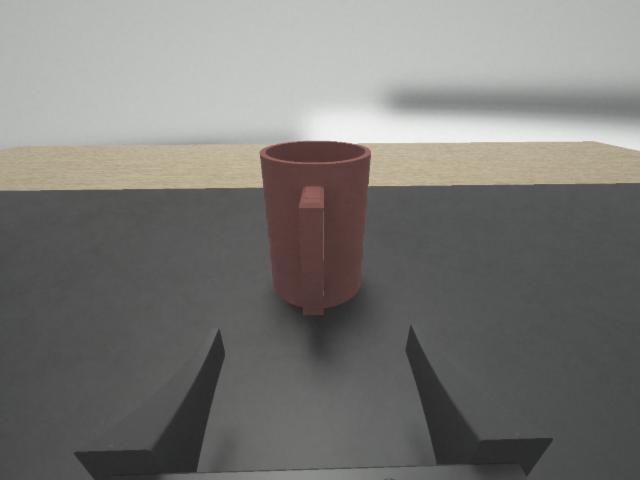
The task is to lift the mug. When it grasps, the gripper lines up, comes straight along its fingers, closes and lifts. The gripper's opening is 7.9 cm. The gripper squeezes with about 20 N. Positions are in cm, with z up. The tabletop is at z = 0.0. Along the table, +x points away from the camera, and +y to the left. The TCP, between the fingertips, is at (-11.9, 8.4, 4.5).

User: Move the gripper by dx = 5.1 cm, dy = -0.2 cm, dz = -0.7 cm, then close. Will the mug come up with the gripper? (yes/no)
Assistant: yes

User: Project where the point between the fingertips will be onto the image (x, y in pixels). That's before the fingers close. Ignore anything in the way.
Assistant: (320, 280)

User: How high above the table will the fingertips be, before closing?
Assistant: 3.8 cm
